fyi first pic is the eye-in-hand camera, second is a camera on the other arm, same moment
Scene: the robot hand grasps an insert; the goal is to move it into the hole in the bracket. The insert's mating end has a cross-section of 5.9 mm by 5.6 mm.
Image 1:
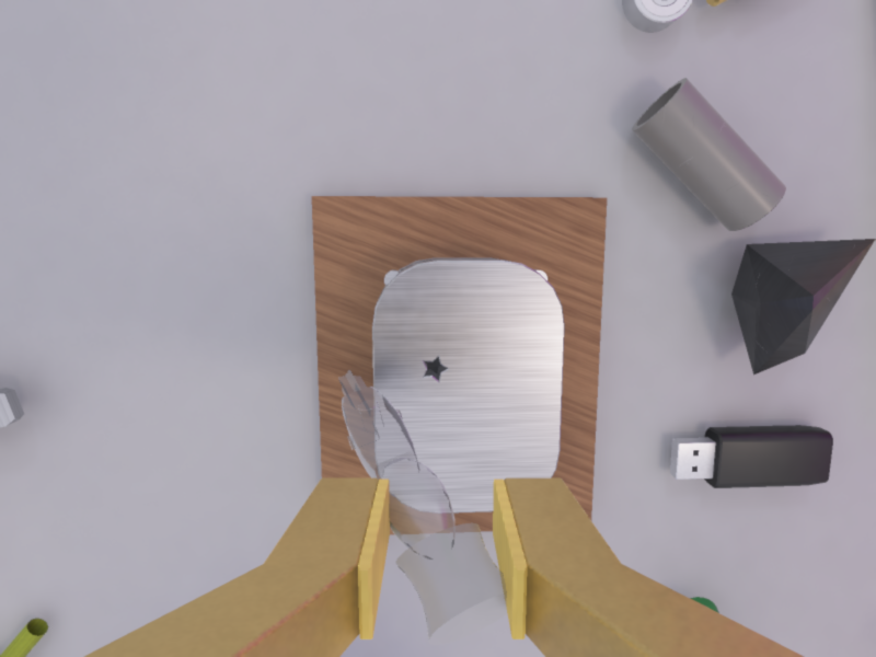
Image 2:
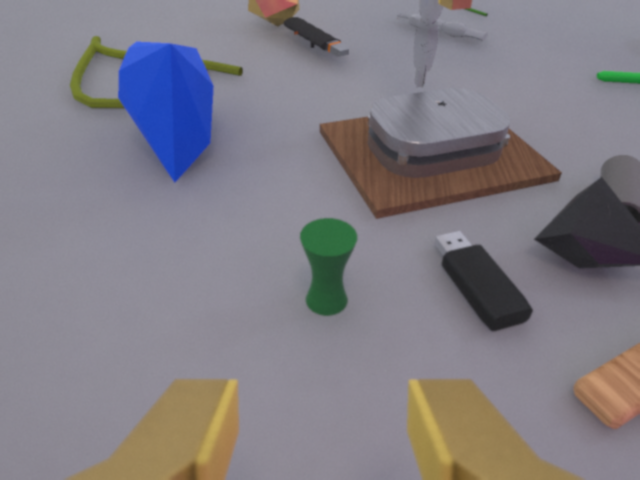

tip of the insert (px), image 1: x=348, y=380
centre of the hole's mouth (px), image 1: x=434, y=369
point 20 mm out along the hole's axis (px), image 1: x=440, y=390
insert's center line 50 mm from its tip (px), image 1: x=411, y=495
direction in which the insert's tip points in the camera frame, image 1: [-0.36, -0.32, 0.87]
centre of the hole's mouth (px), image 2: x=441, y=103
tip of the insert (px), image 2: x=419, y=84
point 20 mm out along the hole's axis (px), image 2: x=448, y=67
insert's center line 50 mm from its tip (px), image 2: x=431, y=6
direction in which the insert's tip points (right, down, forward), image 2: [0.06, 0.47, 0.88]
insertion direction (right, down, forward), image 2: [-0.01, 0.75, 0.67]
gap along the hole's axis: 1 mm
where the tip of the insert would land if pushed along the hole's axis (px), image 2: x=419, y=86
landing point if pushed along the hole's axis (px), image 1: x=349, y=379
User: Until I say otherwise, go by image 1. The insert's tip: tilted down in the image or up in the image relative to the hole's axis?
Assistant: up
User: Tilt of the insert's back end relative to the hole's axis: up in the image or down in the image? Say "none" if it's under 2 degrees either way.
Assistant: down
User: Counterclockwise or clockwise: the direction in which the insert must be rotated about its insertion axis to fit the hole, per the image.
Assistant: clockwise
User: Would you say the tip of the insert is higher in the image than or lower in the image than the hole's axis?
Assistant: lower
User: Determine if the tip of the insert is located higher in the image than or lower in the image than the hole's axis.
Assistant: lower
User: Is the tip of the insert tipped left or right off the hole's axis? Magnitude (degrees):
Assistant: left, 17 degrees
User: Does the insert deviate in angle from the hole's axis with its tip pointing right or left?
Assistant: left
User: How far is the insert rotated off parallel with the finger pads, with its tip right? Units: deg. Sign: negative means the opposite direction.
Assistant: -21
